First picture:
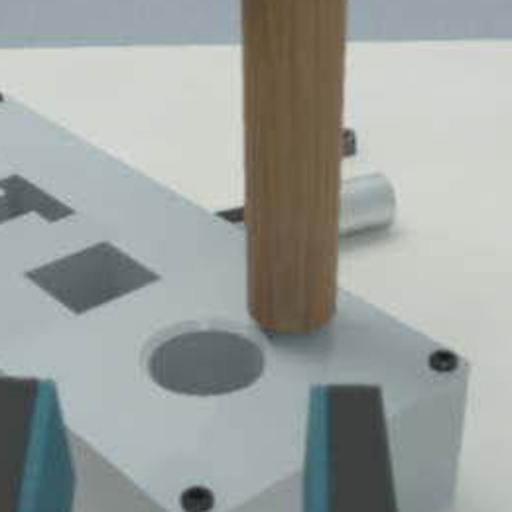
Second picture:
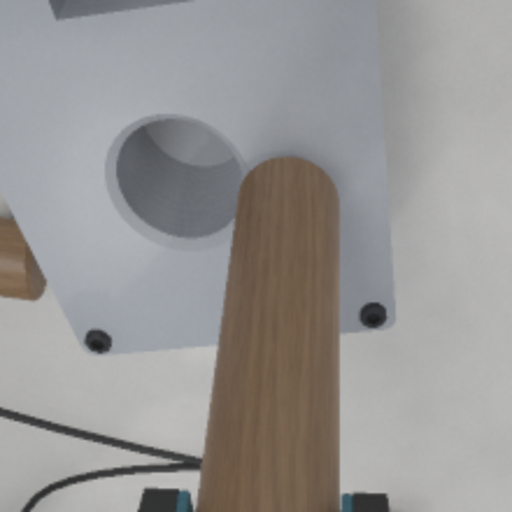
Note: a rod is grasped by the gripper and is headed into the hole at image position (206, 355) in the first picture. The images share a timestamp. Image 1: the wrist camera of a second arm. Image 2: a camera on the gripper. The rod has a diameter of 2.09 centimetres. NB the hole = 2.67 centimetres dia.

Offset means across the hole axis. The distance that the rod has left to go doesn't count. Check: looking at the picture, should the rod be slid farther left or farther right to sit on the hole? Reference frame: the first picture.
Farther left
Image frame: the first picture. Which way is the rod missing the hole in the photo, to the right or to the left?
It's missing it to the right.
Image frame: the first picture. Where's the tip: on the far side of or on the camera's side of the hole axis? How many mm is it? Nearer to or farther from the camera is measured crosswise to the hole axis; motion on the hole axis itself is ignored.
Far side, 11.7 mm
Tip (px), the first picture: (291, 310)
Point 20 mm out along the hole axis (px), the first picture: (202, 279)
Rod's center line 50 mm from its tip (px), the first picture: (293, 106)
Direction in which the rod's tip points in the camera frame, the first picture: [0.00, 0.79, 0.62]
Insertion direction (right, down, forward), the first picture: [0.00, 0.79, 0.61]
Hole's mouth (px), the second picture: (179, 188)
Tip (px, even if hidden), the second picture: (289, 202)
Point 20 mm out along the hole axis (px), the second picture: (167, 246)
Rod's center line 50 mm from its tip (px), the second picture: (277, 374)
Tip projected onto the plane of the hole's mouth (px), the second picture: (289, 191)
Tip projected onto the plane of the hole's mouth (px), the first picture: (291, 325)
